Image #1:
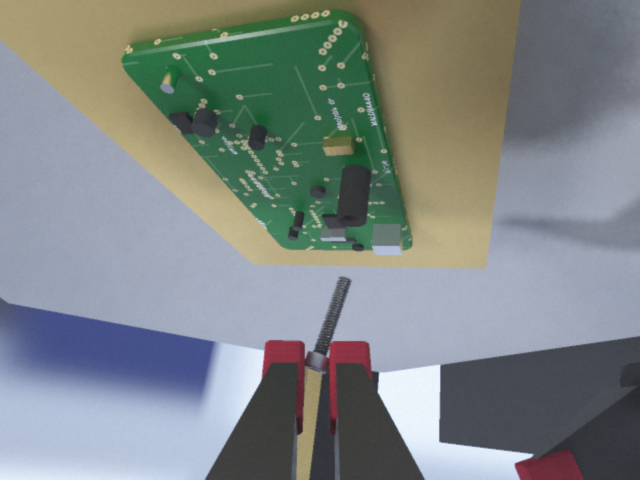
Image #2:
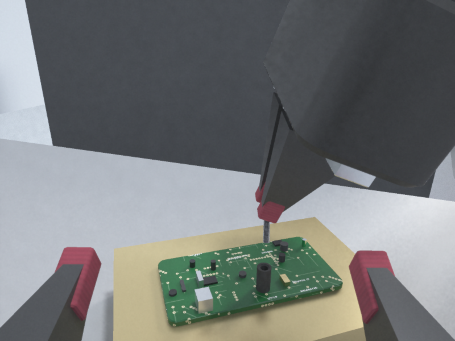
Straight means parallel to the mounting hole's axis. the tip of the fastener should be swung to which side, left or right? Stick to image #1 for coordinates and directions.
left

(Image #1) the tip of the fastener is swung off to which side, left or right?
right

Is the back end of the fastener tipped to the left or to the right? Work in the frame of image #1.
left
